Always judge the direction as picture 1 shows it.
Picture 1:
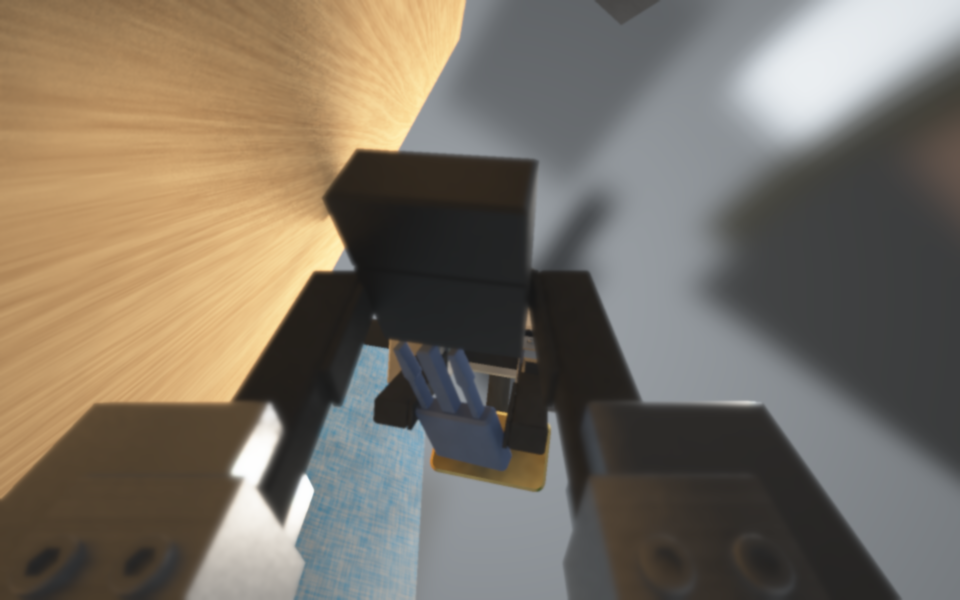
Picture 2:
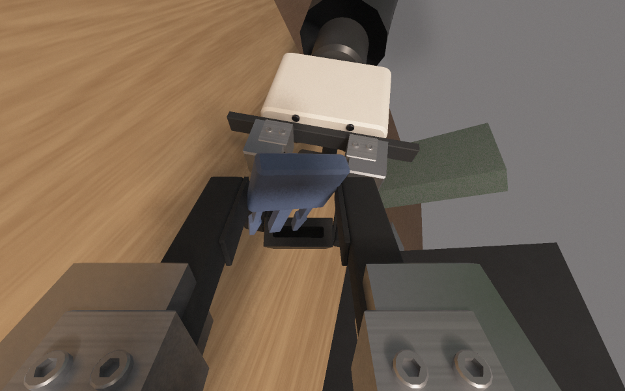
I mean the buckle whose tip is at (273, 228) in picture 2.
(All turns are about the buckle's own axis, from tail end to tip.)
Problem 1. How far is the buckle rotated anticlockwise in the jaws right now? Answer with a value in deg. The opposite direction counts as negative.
-13
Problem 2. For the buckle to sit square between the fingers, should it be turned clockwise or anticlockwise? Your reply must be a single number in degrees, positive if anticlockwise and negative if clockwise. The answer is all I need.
13
